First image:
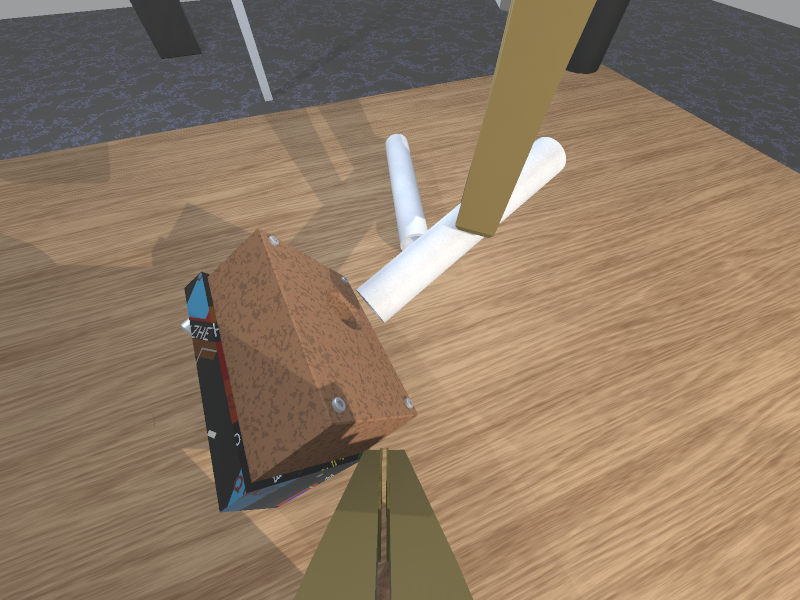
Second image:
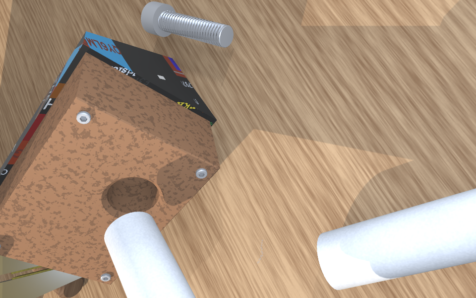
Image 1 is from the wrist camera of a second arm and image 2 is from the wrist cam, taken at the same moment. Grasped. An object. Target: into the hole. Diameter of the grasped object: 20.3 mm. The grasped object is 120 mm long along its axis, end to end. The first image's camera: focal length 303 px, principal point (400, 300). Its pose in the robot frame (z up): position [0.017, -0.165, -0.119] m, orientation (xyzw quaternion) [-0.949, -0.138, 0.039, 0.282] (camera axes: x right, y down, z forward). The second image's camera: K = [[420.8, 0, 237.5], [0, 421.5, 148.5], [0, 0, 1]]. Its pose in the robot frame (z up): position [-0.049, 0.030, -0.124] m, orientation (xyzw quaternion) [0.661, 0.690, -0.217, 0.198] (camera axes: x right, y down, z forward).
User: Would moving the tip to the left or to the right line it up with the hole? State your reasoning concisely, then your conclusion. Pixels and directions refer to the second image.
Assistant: Tip at (130, 231), hole at (133, 199)
Gap along the axis ≈ 10.9 mm
Pushed straight in, it lands at (130, 210)
Its miss has a component of 2.6 px to the left
Scale that way ≈ 2.52 px/mm
Offset = 2.6 / 2.52 = 1.0 mm
So: right
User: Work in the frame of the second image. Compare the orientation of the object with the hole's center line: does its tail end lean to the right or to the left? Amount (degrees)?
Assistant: 19 degrees right
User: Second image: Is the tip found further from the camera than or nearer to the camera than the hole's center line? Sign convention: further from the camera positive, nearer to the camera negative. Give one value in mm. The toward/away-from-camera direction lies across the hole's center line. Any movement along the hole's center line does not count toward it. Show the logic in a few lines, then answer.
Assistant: The second image: tip at (130, 231), hole at (133, 199)
The first image: tip at (370, 306), hole at (345, 309)
Let g be the gap along the axis, d the offset away from the second image's camera, and s the offset to the right in the second image
s ≈ -1.0 mm
In the second image it looks 12.4 mm out along the axis: 0.71 g + 0.71 d = 12.4
In the first image it looks 6.5 mm across the axis (down is positive): 1.0 d + 0.08 s = 6.5
Solving: g = 10.9 mm, d = 6.6 mm
So: 6.6
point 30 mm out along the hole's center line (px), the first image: (393, 269)
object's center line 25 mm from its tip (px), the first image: (410, 272)
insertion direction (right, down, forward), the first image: [-0.77, 0.61, 0.21]
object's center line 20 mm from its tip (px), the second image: (148, 269)
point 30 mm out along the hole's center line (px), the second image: (132, 260)
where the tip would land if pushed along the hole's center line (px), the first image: (352, 320)
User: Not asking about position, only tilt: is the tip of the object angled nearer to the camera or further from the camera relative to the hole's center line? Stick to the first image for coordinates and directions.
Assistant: nearer
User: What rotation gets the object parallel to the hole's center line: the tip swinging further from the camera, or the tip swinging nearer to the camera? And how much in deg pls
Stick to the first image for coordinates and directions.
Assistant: 19 degrees further
